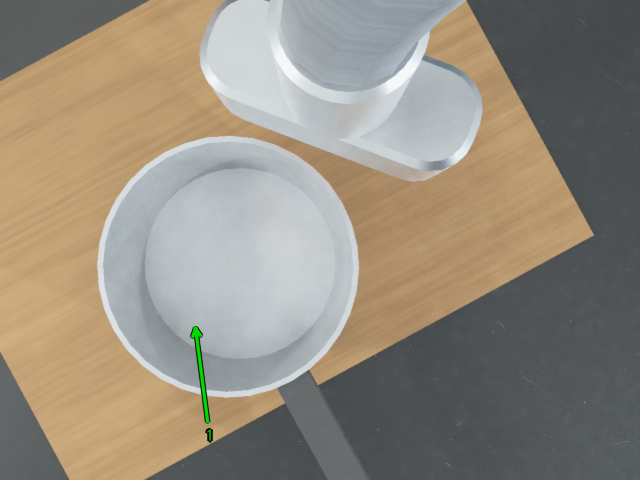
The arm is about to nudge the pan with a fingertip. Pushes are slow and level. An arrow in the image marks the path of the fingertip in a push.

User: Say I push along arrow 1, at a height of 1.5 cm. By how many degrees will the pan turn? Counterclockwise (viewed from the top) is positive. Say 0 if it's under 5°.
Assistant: -13

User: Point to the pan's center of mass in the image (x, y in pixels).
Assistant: (240, 271)
